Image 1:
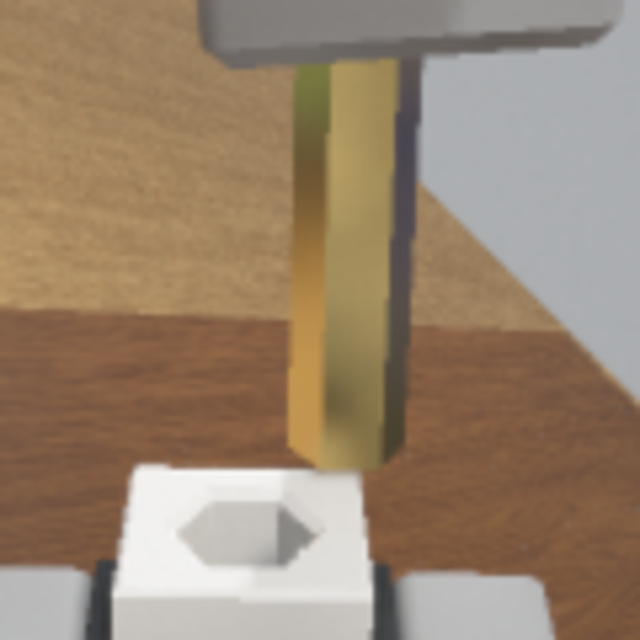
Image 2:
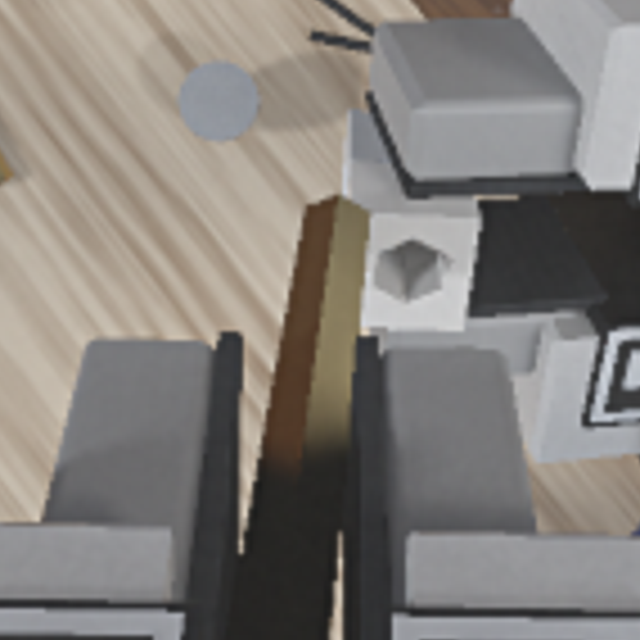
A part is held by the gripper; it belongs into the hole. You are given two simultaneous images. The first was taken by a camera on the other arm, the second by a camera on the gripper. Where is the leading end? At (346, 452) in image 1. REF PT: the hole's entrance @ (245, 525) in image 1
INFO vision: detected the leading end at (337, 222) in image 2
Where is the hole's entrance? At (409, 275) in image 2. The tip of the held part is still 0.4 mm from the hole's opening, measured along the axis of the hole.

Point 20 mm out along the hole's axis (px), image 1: (252, 245)
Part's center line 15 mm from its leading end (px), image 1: (352, 255)
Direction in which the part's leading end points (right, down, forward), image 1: [-0.02, 0.95, 0.31]
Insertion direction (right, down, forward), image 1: [-0.04, 0.92, 0.39]
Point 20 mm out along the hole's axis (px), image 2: (421, 401)
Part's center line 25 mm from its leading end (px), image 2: (315, 382)
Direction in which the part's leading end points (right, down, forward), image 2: [0.07, -0.46, 0.89]
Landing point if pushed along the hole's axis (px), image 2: (337, 219)
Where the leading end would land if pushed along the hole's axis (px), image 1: (345, 457)
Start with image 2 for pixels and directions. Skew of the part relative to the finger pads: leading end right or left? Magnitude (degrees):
5.0° right
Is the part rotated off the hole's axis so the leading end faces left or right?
Right
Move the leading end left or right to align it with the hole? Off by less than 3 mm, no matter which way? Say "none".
Right
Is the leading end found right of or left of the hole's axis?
Left
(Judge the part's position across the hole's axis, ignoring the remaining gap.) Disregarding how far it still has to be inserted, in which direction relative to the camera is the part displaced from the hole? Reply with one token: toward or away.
toward
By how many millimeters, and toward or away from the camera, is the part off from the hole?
8.2 mm toward the camera.
